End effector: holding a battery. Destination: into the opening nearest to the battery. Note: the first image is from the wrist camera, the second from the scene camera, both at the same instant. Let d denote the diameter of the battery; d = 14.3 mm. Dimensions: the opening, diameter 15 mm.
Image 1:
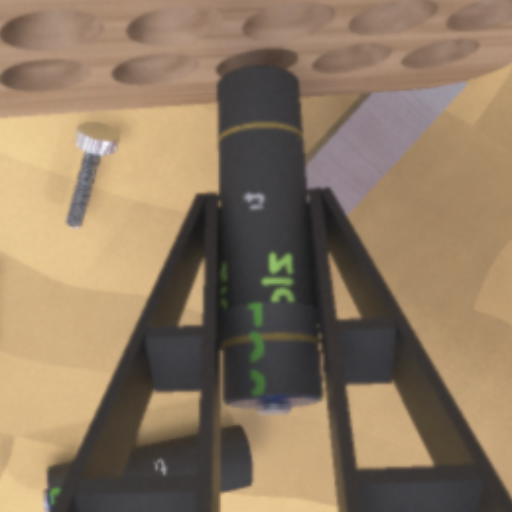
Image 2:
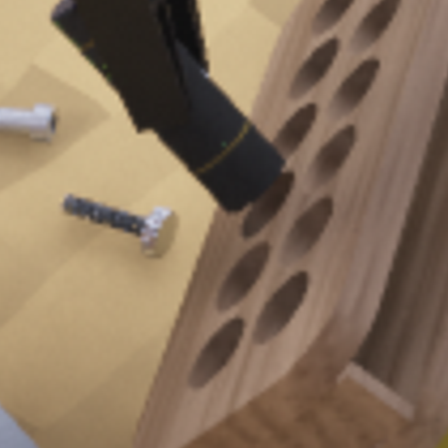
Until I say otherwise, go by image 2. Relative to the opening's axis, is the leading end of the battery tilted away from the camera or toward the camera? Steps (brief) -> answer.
If it were straight, the battery would be seen about 71° from end-on
It's seen about 74° from end-on
Its rear end leans 74 - 71 = 3° away from the camera, so its leading end points toward the camera
Answer: Toward
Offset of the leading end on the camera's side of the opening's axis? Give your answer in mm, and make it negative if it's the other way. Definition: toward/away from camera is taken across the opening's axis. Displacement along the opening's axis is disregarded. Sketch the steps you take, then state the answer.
Image 2: leading end at (257, 187), opening at (267, 204)
Image 1: leading end at (257, 82), opening at (257, 64)
Let g be the gap along the axis, d the offset away from image 2's camera, and s the offset downward in image 2
s ≈ -1.4 mm
In image 2 it looks 3.5 mm out along the axis: 0.95 g + 0.33 d = 3.5
In image 1 it looks -0.4 mm across the axis (right is positive): -0.91 d + 0.42 s = -0.4
Solving: g = 3.8 mm, d = -0.2 mm
Answer: 0.2
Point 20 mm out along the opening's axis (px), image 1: (276, 176)
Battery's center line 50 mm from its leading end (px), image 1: (273, 403)
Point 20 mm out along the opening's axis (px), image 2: (185, 142)
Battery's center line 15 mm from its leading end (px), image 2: (204, 129)
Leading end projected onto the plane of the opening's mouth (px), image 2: (272, 198)
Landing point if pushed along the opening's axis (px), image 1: (254, 62)
